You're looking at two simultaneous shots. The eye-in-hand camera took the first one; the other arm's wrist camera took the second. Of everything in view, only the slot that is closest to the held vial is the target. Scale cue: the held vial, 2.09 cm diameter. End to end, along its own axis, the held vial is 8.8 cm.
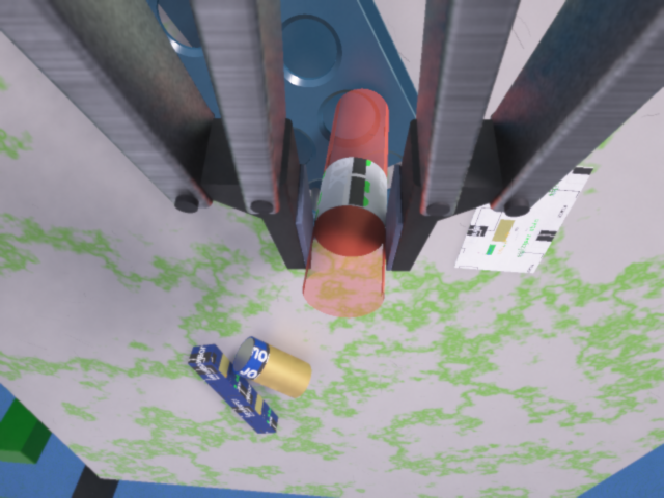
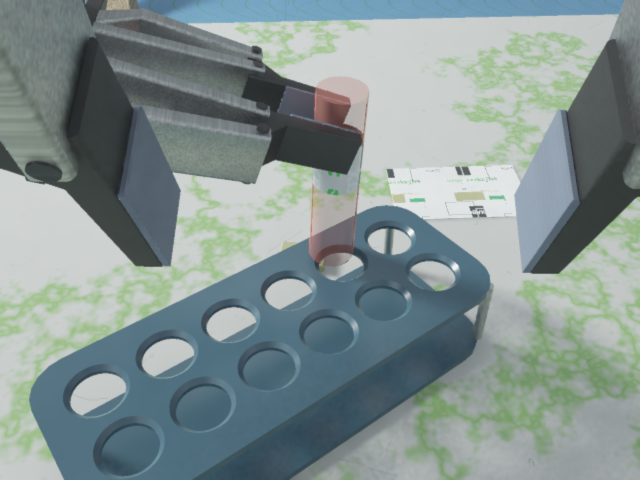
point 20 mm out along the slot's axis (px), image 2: (342, 230)
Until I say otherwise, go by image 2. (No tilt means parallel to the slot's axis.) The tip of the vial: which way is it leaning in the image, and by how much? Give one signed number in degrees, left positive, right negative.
3°
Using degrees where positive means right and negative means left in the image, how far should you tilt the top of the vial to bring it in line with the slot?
-3°
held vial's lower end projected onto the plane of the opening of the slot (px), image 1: (362, 110)
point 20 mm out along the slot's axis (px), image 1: (346, 147)
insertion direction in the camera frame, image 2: [0.01, 0.75, 0.66]
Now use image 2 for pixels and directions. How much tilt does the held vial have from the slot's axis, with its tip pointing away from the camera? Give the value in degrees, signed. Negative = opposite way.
2
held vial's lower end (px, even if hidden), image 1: (361, 112)
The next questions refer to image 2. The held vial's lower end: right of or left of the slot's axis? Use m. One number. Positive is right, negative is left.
-0.0051
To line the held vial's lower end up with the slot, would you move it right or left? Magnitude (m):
right, 0.0051 m
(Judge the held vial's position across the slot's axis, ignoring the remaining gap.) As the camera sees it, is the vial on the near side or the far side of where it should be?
the far side
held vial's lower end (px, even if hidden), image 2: (330, 252)
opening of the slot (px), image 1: (348, 120)
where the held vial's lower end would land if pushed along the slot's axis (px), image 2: (330, 255)
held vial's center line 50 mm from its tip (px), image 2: (336, 169)
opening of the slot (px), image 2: (341, 262)
